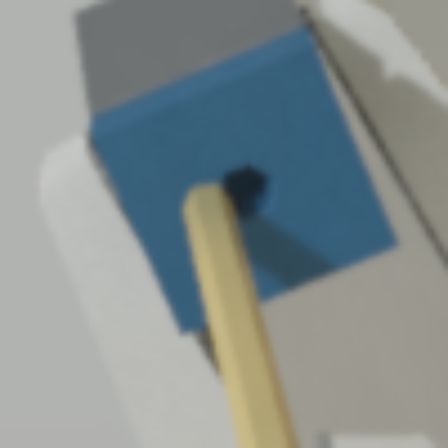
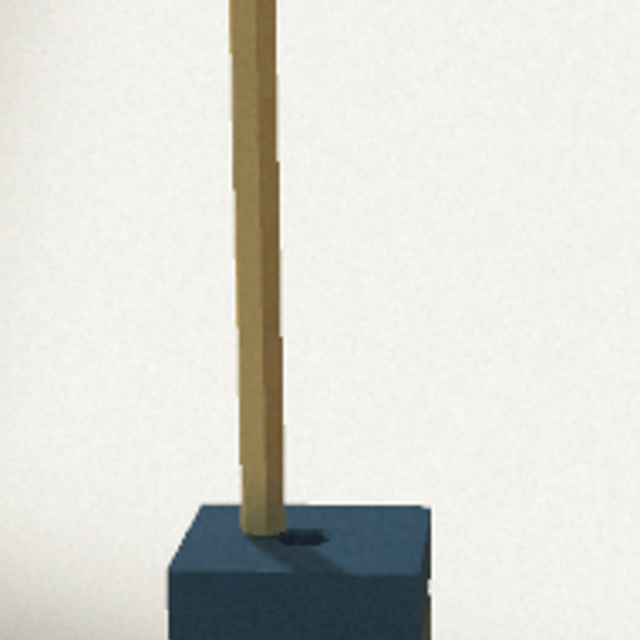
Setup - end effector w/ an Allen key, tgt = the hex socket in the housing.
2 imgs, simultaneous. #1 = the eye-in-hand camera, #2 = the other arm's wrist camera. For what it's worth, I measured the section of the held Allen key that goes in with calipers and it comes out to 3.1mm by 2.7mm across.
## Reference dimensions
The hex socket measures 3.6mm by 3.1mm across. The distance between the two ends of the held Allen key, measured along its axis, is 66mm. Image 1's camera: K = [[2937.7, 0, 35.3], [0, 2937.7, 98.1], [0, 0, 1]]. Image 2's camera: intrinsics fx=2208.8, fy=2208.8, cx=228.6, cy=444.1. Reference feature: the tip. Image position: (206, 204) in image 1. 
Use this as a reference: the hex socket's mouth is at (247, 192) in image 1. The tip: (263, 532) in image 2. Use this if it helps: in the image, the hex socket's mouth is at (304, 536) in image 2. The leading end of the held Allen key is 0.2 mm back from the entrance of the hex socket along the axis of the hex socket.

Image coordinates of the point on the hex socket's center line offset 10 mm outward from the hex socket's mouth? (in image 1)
(262, 242)

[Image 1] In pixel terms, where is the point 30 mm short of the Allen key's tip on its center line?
(250, 375)

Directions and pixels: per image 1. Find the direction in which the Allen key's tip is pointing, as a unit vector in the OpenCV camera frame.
[-0.02, -0.28, 0.96]

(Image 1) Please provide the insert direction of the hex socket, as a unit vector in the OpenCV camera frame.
[-0.03, -0.28, 0.96]

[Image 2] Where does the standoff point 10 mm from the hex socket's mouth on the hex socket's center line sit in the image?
(302, 386)

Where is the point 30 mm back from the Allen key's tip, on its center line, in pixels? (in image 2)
(253, 65)

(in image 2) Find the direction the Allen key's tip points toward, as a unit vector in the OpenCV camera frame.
[0.02, 0.97, 0.25]

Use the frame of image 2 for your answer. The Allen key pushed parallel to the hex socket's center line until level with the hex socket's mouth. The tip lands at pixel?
(263, 534)

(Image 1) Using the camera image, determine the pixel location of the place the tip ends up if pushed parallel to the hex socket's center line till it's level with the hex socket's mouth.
(206, 203)

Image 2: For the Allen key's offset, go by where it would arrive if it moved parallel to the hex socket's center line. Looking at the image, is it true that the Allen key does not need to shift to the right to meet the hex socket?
No

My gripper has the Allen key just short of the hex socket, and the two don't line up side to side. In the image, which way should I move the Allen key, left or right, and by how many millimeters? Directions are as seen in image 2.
Right, 2.6 mm

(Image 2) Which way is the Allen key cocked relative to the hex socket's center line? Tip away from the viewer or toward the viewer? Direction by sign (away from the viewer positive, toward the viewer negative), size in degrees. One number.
0

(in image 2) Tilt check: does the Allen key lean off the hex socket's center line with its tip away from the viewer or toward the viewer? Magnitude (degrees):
0 degrees

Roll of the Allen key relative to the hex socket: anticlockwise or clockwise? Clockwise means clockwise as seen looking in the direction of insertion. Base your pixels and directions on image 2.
Clockwise

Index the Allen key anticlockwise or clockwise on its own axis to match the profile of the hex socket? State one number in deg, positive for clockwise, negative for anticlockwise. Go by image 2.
-15

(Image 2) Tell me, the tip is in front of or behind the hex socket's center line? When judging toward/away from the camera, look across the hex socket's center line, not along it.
Behind
